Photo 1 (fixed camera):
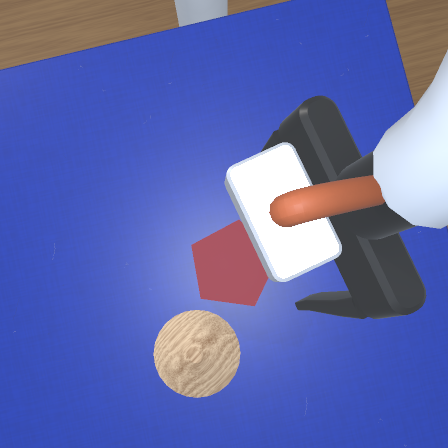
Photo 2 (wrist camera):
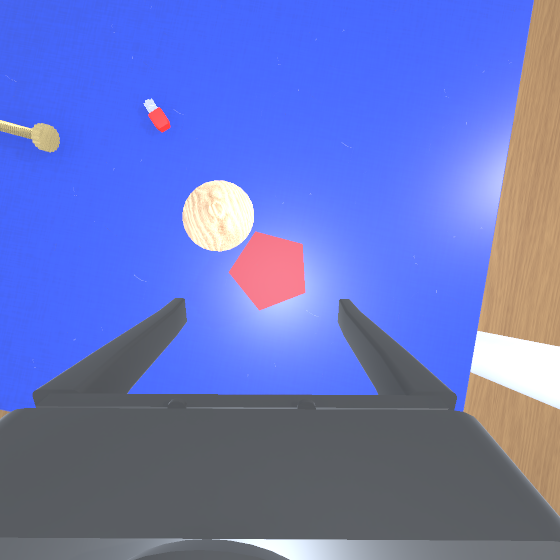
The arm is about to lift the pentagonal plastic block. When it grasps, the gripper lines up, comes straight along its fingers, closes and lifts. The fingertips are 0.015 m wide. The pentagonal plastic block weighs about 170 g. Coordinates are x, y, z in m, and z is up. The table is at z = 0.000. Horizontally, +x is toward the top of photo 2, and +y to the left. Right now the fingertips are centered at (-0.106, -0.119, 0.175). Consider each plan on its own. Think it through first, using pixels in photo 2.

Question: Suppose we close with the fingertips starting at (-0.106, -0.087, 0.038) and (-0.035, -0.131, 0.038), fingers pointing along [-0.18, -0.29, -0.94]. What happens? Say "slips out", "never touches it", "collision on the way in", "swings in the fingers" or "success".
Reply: Open fingertips: (239, 302) and (282, 233)
Their height above the table: 0.038 m
Way in: clear.
The fingers overlap it by 0.009 m from their tips.
Width at the pads: 0.068 m
Once gripped, the pads press on it about 20° from head-on.
Weight: about 170 g
Center of mass: (270, 271)
The pads can hold that.
Answer: success

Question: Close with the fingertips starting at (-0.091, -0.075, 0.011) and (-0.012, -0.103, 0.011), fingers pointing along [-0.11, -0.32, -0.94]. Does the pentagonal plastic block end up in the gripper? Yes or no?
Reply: Open fingertips: (231, 288) and (256, 217)
Their height above the table: 0.011 m
Way in: clear.
The fingers overlap it by 0.028 m from their tips.
They only catch its edge, so the first finger pushes it aside.
Answer: No

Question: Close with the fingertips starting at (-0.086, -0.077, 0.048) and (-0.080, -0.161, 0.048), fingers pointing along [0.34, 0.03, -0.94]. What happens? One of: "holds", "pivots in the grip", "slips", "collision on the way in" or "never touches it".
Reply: Open fingertips: (227, 282) and (312, 276)
Their height above the table: 0.048 m
Way in: clear.
Between the pads: nothing. They close 0.002 m short of it.
Answer: never touches it

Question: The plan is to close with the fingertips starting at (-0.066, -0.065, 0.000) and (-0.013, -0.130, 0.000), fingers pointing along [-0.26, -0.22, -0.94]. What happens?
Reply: Open fingertips: (224, 266) and (280, 221)
Their height above the table: 0.000 m
Way in: a finger hits the table at (280, 213).
Answer: A finger hits the table on the way in.

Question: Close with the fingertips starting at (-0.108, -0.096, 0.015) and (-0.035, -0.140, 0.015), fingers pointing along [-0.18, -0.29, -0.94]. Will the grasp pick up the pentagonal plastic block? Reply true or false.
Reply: Open fingertips: (250, 303) and (289, 238)
Their height above the table: 0.015 m
Way in: clear.
The fingers overlap it by 0.034 m from their tips.
Width at the pads: 0.073 m
Once gripped, the pads press on it about 20° from head-on.
Weight: about 170 g
Center of mass: (270, 271)
The pads can hold that.
Answer: true
